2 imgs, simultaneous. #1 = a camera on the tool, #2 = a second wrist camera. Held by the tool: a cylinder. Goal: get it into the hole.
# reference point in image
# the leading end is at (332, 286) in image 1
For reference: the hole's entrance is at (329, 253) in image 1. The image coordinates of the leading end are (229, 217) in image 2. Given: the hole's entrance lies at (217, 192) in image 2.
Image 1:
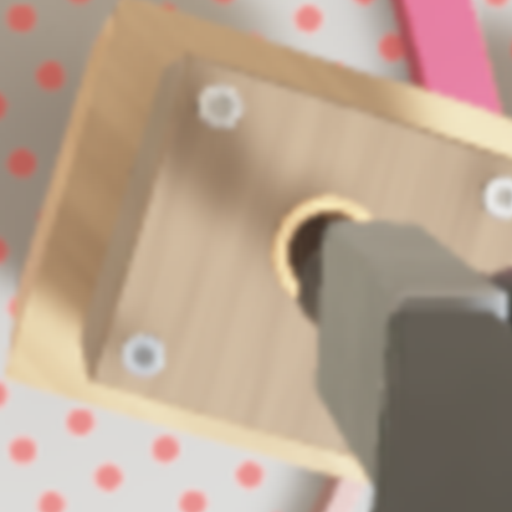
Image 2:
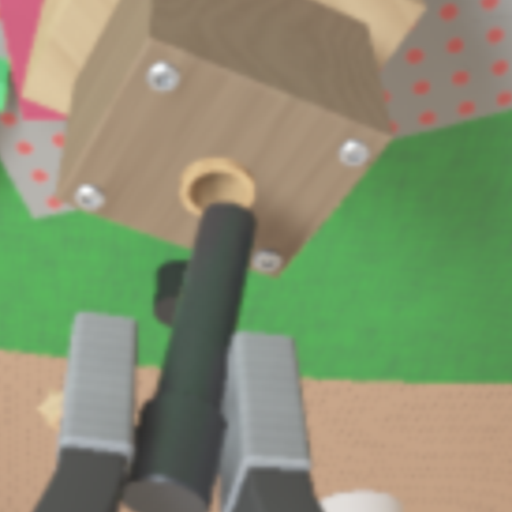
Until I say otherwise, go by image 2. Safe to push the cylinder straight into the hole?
Not yet. Tilt the cylinder's rear end 10° right and 2° to the far side, pivoting on its leading end. Shift the cylinder 2.2 mm left and 2.8 mm to the far side. Then guide it straight in.
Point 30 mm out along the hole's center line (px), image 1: (389, 275)
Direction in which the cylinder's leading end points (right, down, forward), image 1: [-0.14, -0.01, 0.99]
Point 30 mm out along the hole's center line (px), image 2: (218, 318)
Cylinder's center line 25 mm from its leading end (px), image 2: (205, 322)
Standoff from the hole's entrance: 9.2 mm
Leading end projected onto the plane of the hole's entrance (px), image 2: (228, 181)
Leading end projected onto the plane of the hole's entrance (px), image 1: (316, 279)
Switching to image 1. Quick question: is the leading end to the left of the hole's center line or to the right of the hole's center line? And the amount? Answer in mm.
Left, 1.6 mm
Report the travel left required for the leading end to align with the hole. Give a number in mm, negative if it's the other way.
-1.6
